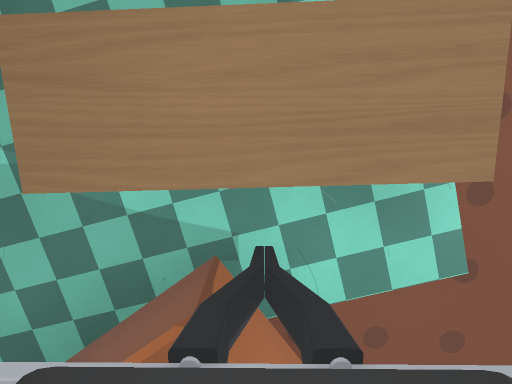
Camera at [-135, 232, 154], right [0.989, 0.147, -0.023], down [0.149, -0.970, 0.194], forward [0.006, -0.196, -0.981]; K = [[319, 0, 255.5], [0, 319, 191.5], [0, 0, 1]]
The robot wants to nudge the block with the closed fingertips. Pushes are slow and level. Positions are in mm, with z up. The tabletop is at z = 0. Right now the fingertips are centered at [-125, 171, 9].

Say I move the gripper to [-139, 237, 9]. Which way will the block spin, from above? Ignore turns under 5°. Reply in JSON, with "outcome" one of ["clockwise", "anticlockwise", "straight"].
{"outcome": "straight"}
